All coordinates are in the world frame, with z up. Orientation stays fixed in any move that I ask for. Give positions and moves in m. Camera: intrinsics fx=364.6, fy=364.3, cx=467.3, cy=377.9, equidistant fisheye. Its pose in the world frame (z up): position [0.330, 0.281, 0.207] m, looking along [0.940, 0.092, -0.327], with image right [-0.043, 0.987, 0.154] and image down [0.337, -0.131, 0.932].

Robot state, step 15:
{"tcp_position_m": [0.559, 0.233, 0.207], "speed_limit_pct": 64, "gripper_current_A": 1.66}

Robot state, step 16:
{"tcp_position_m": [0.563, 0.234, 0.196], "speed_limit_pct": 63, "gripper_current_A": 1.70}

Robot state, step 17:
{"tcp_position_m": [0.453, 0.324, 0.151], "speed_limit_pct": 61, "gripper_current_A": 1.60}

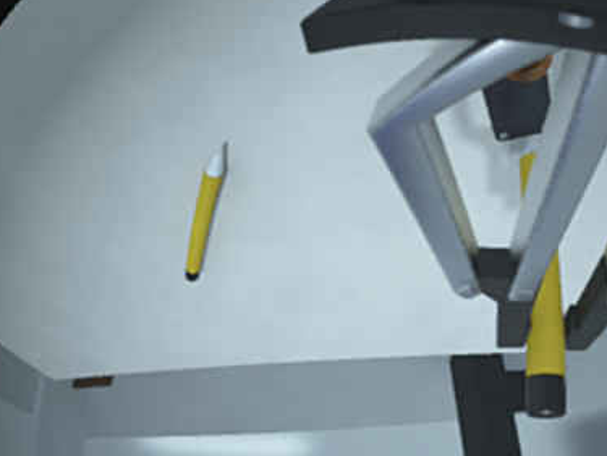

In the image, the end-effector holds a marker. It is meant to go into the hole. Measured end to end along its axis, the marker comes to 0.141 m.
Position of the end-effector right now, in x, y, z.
[0.453, 0.324, 0.151]
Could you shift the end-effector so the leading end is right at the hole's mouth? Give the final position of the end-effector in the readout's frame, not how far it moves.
[0.408, 0.315, 0.149]
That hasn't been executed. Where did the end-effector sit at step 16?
[0.563, 0.234, 0.196]
